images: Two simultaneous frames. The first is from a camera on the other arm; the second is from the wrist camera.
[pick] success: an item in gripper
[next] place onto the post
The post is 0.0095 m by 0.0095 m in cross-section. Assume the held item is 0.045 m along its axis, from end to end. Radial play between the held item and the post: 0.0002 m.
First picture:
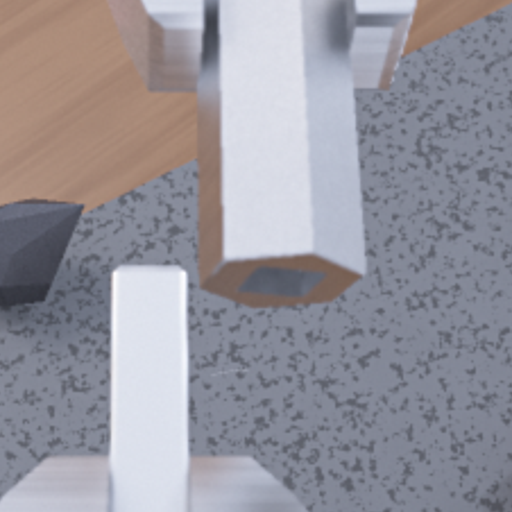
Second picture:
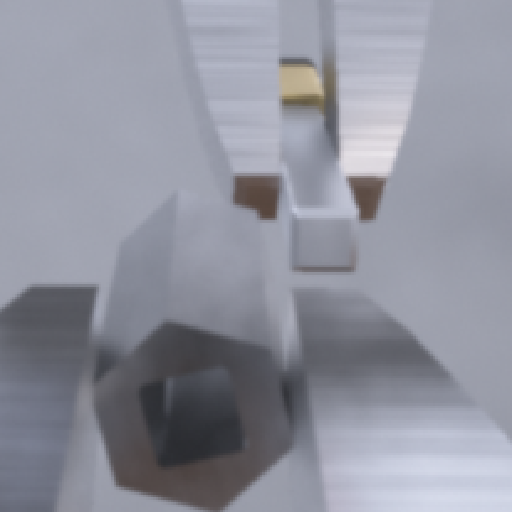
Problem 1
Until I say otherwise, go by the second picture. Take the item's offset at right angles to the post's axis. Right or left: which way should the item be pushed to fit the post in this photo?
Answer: It should be pushed to the right.

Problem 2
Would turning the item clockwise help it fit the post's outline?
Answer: Yes.

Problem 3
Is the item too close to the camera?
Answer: No.

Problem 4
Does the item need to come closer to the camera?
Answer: Yes.

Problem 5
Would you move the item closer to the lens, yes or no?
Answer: Yes
